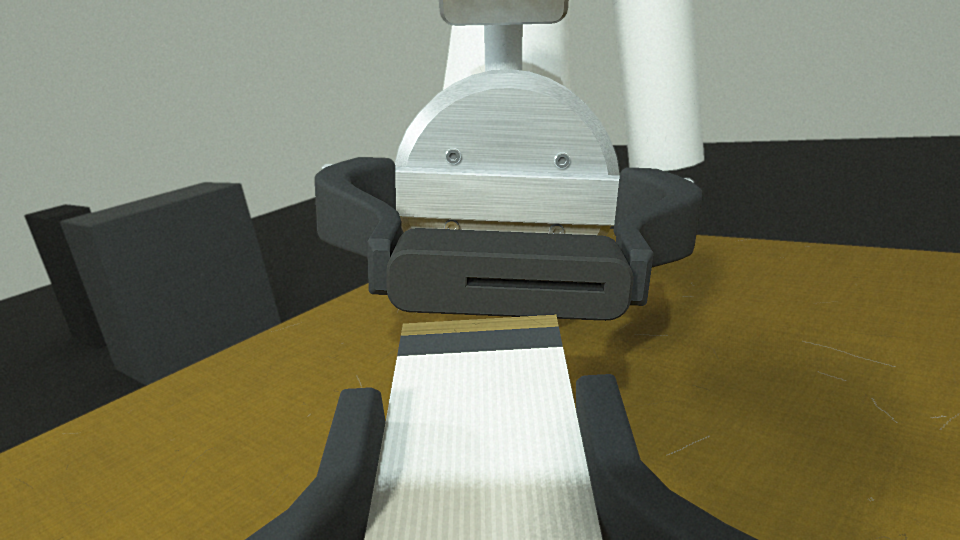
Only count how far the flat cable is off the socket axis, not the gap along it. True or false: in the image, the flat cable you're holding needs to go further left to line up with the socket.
False

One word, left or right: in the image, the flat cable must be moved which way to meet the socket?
right

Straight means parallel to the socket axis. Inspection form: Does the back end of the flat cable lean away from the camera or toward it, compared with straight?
The back end leans 7° away from the camera.

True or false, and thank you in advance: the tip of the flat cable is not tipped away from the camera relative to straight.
True

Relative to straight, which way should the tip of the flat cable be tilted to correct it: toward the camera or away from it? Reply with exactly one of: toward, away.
away

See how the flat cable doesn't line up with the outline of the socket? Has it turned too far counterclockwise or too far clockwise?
counterclockwise

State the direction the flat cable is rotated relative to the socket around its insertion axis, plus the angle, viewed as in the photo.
counterclockwise, 6°

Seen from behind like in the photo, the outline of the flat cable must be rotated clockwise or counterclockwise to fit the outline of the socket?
clockwise

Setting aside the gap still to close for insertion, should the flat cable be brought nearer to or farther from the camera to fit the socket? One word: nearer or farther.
farther

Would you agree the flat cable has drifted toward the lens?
Yes

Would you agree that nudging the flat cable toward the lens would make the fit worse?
Yes

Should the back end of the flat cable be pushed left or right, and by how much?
Left, 2°

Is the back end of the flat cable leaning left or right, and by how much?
Right, 2°

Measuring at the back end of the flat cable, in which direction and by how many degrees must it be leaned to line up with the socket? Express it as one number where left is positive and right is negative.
+2°
